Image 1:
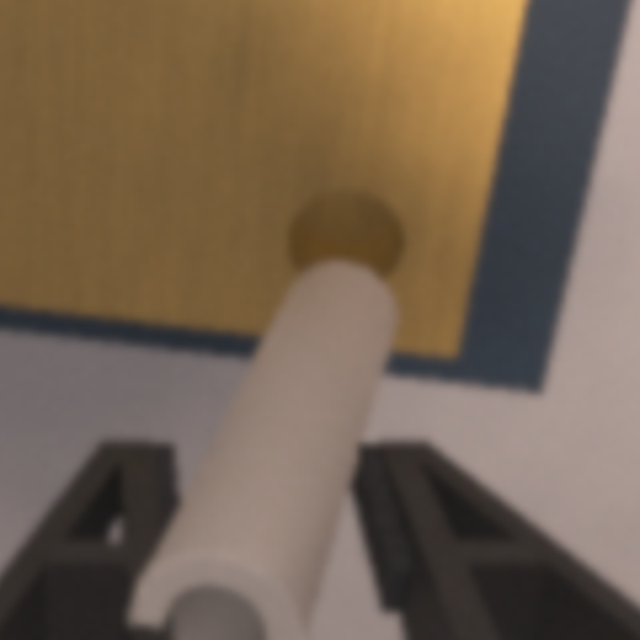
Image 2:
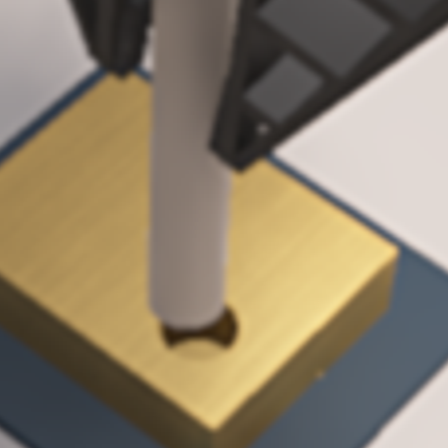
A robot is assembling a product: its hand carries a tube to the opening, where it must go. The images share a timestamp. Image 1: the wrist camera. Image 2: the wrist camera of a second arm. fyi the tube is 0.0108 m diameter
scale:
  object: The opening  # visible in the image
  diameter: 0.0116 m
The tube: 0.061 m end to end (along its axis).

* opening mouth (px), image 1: (345,242)
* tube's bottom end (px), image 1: (339,315)
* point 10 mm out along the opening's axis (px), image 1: (343,290)
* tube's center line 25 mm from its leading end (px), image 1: (301,413)
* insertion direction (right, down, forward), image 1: [0.17, -0.51, 0.84]
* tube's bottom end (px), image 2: (185,301)
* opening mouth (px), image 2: (199,327)
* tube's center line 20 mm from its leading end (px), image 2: (190,186)
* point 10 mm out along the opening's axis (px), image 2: (200,284)
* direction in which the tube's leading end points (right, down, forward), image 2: [-0.04, 0.70, 0.71]
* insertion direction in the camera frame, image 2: [-0.03, 0.54, 0.84]
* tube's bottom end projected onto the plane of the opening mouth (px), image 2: (185,341)
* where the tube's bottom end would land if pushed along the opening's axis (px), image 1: (341,270)
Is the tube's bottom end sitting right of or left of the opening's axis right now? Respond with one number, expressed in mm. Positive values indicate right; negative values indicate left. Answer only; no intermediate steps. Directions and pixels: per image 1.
-0.2
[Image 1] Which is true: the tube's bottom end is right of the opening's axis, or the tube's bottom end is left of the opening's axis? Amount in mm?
0.2 mm left
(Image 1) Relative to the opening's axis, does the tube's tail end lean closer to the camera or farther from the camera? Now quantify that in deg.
11° closer
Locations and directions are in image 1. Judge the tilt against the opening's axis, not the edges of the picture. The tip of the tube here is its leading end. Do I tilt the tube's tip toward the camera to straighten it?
Yes.
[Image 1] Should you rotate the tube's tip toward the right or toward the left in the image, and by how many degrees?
Toward the left, 6°
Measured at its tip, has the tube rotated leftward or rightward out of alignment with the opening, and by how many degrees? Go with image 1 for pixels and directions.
Rightward, 6°
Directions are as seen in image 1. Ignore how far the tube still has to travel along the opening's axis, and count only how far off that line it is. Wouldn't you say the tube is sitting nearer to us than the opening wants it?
No
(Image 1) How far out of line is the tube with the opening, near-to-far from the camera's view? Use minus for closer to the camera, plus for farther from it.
+3.1 mm
